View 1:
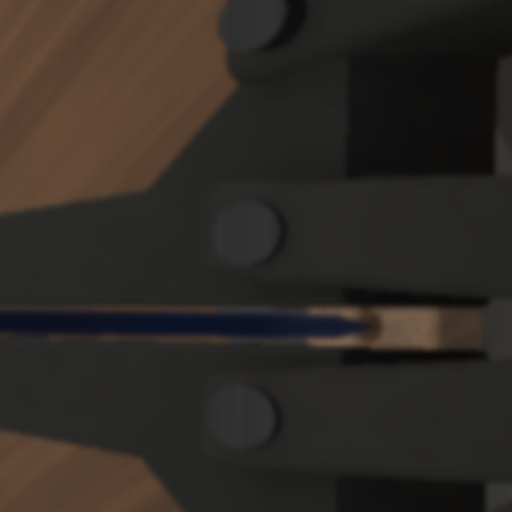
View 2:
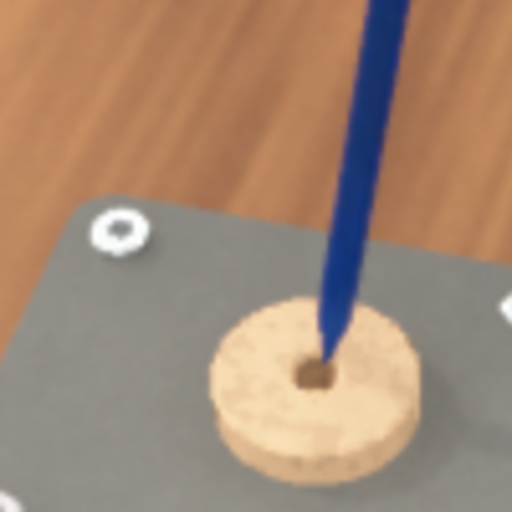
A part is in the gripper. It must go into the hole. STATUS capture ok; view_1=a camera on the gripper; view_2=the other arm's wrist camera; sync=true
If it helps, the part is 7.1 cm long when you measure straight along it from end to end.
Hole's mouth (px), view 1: [365, 327]
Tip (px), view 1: [372, 327]
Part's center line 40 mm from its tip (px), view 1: [12, 321]
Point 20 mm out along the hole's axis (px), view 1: [146, 325]
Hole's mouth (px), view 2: [315, 372]
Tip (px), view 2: [326, 362]
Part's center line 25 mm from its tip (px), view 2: [375, 79]
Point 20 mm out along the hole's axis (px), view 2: [299, 183]
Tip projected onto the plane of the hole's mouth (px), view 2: [326, 364]
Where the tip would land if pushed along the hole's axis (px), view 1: [374, 327]

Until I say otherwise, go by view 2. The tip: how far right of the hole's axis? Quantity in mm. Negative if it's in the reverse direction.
+1

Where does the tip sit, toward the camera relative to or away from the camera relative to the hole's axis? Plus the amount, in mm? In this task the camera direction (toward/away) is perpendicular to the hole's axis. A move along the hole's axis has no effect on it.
Away, 1 mm

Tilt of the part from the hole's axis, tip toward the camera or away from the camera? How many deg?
Toward, 11 degrees

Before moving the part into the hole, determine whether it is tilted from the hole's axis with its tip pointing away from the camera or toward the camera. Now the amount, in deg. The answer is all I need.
Toward, 11 degrees

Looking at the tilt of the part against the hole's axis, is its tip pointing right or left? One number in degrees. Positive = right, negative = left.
-12

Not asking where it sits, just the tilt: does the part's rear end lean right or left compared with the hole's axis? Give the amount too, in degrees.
Right, 12 degrees

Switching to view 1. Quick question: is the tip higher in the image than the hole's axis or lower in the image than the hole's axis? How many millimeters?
0 mm

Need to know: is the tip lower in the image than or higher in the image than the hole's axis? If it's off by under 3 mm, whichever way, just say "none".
none
